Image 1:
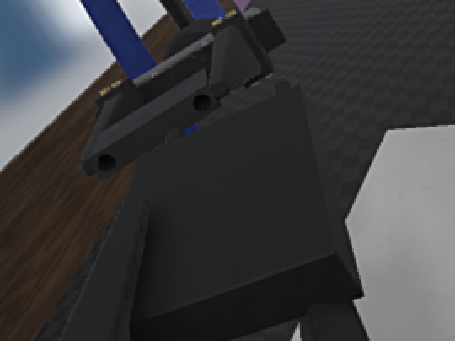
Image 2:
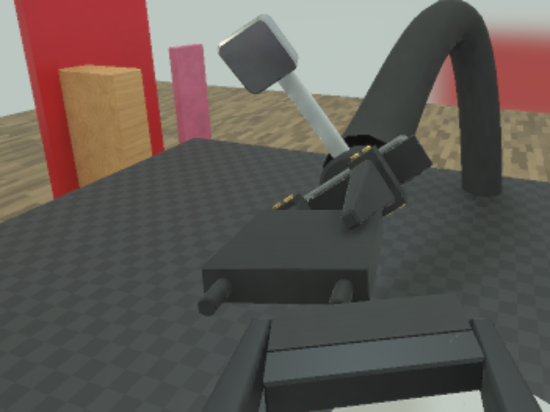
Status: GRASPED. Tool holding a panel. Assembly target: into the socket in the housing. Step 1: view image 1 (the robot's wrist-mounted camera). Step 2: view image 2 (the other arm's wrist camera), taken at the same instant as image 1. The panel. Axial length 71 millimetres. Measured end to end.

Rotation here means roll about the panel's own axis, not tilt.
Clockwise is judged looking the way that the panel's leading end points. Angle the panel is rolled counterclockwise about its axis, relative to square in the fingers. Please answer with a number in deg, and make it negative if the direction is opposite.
30

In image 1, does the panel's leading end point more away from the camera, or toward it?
away

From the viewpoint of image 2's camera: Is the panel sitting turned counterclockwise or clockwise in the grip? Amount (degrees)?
clockwise, 30°
